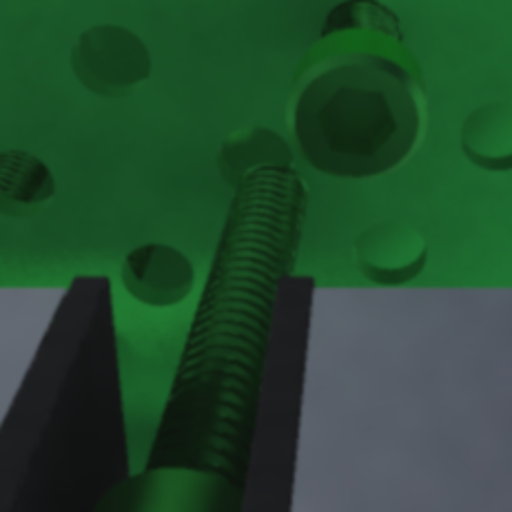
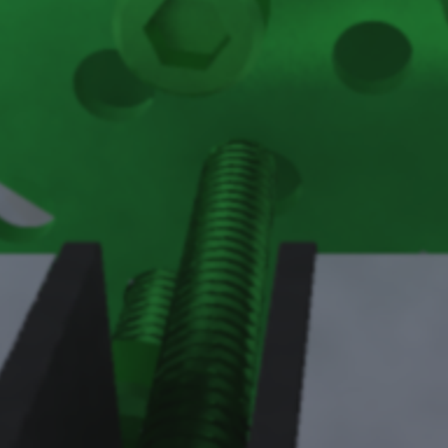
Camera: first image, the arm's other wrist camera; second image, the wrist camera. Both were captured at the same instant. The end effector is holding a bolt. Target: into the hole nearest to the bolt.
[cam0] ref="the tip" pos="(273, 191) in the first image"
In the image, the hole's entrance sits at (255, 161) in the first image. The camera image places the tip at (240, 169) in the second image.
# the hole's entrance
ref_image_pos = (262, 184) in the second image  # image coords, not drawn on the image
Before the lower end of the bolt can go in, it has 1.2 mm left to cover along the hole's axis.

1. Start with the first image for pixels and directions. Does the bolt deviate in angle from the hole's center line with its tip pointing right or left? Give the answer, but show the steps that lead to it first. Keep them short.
Tip at (273, 191)
30 mm back along its center line: (197, 478)
If it were straight, that would be at (214, 478)
The difference has a component of 15.9 px left
At about 18.51 px/mm, that's 15.9 / 18.51 = 0.9 mm
Its back end leans asin(0.9 / 30) = 2° that way, so its tip points right
Answer: Right
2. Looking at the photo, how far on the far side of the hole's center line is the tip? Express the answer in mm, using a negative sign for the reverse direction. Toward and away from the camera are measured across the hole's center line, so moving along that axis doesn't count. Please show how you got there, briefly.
The first image: tip at (273, 191), hole at (255, 161)
The second image: tip at (240, 169), hole at (262, 184)
Let g be the gap along the axis, d the offset away from the first image's camera, and s the offset to the right in the first image
s ≈ 2.0 mm
In the first image it looks 2.1 mm out along the axis: 0.5 g + 0.87 d - 0.02 s = 2.1
In the second image it looks -0.9 mm out along the axis: 0.54 g - 0.84 d - 0.03 s = -0.9
Solving: g = 1.2 mm, d = 1.8 mm
Answer: 1.8
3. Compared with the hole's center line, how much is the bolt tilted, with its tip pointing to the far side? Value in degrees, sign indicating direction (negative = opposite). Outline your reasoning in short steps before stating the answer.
If it were straight, the bolt would be seen about 31° from end-on
It's seen about 32° from end-on
Its back end leans 32 - 31 = 1° to the far side, so its tip points to the near side
Answer: -1
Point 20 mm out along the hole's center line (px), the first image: (216, 314)
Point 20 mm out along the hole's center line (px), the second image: (230, 359)
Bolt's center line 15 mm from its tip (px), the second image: (219, 292)
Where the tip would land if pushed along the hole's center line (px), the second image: (242, 161)
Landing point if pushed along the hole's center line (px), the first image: (274, 183)
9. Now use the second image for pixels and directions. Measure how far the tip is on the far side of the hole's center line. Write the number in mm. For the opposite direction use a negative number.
-1.8
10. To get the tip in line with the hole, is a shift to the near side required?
No
